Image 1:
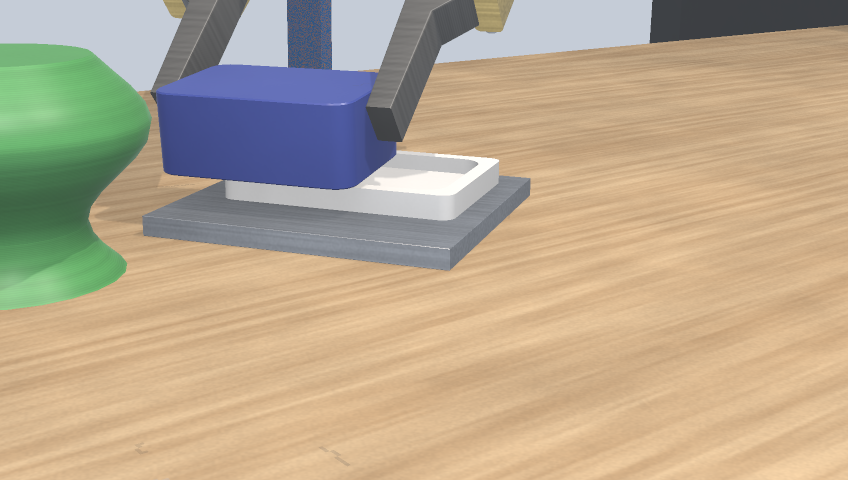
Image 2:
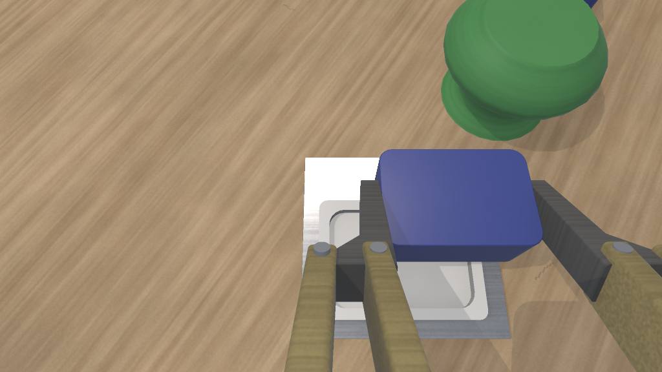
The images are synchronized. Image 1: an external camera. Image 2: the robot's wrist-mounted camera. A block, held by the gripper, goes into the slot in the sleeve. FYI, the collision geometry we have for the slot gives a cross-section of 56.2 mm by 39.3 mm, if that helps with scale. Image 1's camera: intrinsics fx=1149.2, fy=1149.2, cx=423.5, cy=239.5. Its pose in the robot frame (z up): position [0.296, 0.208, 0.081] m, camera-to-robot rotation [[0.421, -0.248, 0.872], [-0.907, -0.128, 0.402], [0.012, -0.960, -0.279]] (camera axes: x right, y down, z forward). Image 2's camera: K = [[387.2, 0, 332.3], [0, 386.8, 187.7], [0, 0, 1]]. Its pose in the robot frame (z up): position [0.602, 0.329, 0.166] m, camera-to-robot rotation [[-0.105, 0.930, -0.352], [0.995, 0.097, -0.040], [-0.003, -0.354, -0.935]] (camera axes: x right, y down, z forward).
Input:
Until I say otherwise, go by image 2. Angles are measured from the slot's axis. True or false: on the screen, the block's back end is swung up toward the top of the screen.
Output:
True
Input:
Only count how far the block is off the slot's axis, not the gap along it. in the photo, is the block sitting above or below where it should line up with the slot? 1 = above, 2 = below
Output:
1
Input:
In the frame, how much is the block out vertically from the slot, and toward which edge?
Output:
16.0 mm, toward the top edge
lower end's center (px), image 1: [282, 162]
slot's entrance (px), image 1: [366, 166]
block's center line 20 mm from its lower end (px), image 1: [277, 88]
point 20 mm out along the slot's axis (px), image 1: [366, 94]
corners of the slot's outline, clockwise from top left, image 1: [241, 173], [303, 145], [483, 160], [440, 191]
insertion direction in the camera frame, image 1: [-0.01, 0.96, 0.28]
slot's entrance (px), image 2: [399, 256]
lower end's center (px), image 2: [442, 216]
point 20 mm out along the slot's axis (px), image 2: [408, 246]
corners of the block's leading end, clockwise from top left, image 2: [372, 174], [501, 174], [519, 262], [377, 262]
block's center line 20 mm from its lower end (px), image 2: [456, 196]
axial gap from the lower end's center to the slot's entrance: 3.0 mm
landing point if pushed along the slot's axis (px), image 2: [440, 218]
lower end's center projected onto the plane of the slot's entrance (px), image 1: [282, 173]
